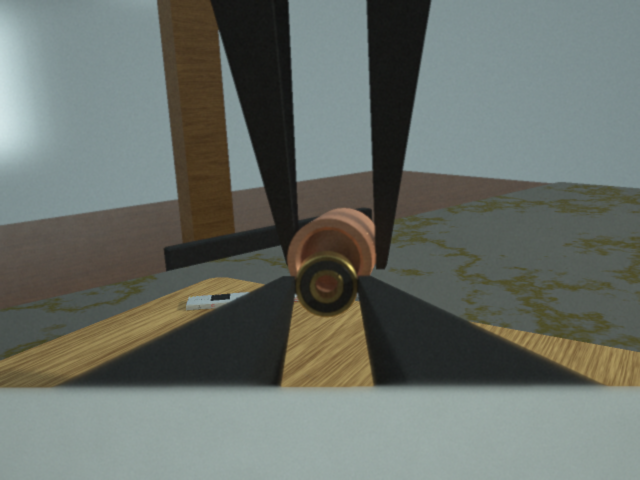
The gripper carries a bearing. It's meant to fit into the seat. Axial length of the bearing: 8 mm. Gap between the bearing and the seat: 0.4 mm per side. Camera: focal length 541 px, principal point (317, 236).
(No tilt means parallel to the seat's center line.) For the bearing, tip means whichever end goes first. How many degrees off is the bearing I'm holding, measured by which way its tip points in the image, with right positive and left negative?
-10°
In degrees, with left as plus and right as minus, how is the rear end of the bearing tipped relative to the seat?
-10°
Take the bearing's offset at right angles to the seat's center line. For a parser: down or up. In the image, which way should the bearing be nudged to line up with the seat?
up
